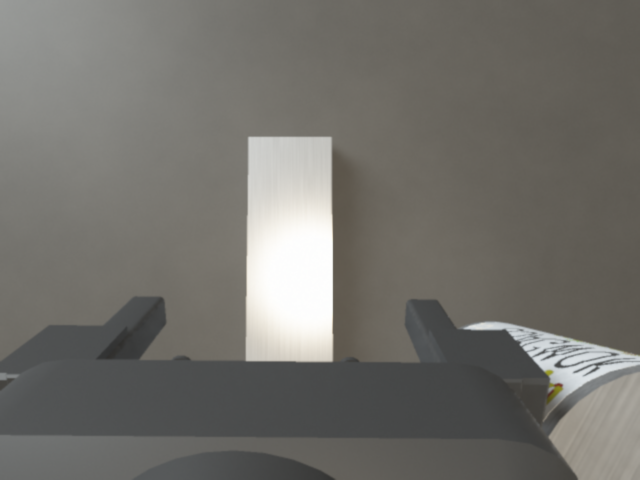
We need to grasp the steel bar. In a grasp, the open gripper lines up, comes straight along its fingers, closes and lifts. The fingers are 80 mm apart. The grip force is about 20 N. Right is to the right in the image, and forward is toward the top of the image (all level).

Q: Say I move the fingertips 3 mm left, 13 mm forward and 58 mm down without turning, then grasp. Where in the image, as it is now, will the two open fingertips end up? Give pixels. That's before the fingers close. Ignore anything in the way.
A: (203, 273) and (372, 275)

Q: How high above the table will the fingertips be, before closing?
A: 10 mm

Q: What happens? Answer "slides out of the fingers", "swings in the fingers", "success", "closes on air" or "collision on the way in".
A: success

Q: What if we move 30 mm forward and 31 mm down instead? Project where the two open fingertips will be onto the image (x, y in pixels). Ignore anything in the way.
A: (194, 229) and (388, 232)

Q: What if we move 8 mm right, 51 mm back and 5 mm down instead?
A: (192, 459) and (428, 461)
